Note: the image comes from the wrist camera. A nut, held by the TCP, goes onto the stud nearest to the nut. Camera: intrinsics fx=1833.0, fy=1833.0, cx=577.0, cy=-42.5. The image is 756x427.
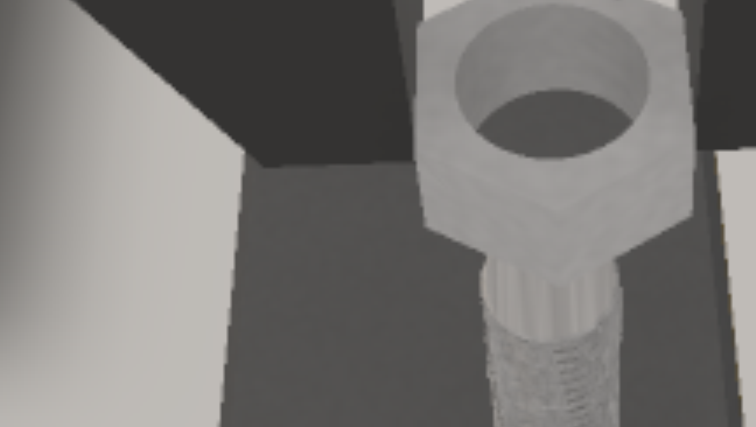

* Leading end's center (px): (556, 162)
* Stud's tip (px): (550, 278)
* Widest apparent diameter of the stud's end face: 139 px
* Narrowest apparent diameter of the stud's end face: 121 px
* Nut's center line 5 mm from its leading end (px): (552, 80)
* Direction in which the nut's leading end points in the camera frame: [0.02, 0.66, 0.75]
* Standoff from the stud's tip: 9.9 mm
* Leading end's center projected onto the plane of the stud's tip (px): (561, 293)
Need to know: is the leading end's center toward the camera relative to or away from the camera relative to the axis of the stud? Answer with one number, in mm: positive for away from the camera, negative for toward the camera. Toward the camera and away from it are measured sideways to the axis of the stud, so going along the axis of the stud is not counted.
-0.7
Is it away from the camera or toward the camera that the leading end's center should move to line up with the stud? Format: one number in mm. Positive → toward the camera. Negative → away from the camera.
-0.7
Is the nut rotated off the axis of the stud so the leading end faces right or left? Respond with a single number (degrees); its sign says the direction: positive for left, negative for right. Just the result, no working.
-1
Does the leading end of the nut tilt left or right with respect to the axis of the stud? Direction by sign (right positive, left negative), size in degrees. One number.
1
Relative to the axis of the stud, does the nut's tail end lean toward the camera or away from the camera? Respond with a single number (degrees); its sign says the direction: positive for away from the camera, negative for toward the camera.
2
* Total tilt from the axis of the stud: 2°
